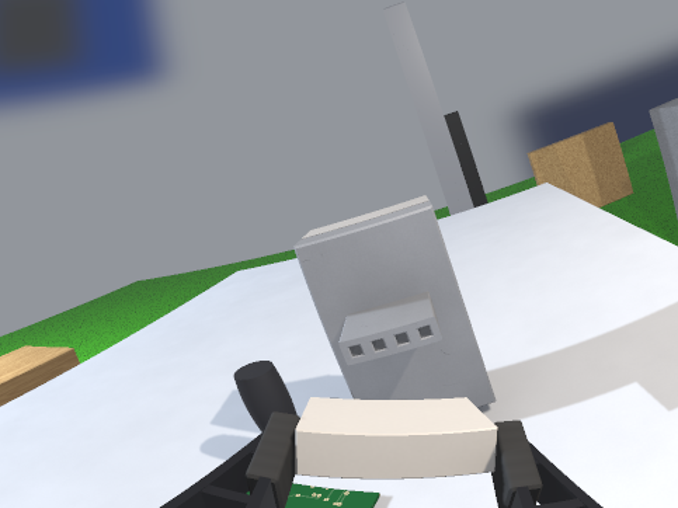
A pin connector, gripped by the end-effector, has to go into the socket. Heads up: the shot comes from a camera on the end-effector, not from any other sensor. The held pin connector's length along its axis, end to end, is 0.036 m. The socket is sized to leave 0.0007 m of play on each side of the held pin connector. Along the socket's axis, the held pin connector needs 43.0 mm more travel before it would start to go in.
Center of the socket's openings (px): [390, 342]
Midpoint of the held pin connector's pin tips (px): [385, 404]
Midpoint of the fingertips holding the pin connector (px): [395, 439]
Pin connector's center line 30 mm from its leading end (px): [395, 445]
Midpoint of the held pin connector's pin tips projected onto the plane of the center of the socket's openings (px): [387, 335]
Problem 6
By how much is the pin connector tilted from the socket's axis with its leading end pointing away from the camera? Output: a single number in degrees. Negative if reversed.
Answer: 18
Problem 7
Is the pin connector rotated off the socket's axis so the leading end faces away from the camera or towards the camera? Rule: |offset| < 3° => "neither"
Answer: Away
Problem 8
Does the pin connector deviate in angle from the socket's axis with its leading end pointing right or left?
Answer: Left
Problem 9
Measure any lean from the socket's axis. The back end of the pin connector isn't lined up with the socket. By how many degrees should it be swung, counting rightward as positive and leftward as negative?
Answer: -4°
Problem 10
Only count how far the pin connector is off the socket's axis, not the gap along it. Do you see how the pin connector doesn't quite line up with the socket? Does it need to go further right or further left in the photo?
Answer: It needs to go further right.
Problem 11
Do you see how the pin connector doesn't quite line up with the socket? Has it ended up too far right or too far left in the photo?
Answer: It's ended up too far left.
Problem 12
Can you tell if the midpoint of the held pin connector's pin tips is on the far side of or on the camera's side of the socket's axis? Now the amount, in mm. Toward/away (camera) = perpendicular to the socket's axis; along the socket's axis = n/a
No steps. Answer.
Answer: Camera's side, 2.7 mm
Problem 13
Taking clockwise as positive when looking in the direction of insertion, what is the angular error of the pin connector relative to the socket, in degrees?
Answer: 20°
